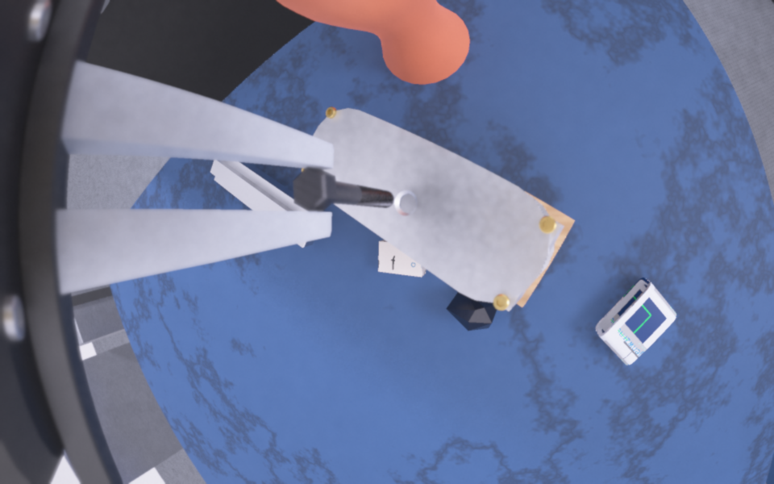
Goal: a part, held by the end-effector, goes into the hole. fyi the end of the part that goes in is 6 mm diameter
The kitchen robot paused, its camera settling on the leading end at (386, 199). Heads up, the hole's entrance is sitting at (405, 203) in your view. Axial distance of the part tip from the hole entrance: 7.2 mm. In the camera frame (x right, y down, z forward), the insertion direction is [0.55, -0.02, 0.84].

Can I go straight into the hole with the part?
No. Swing the part's tail end 8° farther from the camera, pivoting on its leading end. Move the part 3.5 mm closer to the camera. Then push it straight in.
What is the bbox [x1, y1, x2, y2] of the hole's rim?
[397, 193, 414, 212]
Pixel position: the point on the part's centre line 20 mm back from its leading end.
(357, 195)
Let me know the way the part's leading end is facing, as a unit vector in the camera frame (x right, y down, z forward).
[0.43, -0.05, 0.90]
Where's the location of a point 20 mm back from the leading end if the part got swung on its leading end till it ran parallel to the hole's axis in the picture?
(349, 194)
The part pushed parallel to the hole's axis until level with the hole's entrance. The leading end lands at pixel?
(397, 200)
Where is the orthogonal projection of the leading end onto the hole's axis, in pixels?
(395, 201)
